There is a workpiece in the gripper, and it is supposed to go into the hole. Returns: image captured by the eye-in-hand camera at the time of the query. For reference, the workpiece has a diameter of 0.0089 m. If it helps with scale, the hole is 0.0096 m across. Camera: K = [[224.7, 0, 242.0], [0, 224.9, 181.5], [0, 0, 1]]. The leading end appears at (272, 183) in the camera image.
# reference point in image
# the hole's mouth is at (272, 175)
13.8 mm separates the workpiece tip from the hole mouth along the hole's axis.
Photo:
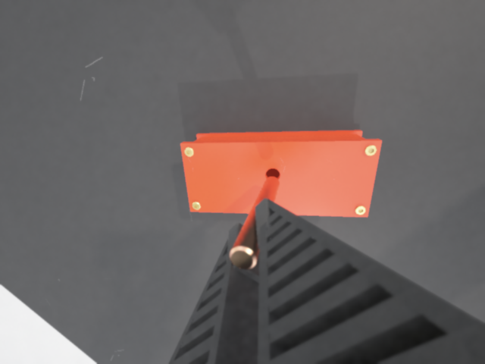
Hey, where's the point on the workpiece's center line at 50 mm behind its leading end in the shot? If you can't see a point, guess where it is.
(254, 227)

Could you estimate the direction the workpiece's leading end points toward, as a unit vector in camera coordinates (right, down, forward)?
[0.26, -0.35, 0.90]

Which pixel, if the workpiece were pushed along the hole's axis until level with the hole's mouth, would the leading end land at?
(272, 175)

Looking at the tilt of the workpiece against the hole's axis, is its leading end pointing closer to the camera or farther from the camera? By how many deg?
farther, 1 degree

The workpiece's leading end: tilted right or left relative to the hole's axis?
right

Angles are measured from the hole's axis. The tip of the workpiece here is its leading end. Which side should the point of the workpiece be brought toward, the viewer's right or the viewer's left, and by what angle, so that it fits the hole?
The viewer's left, 7°
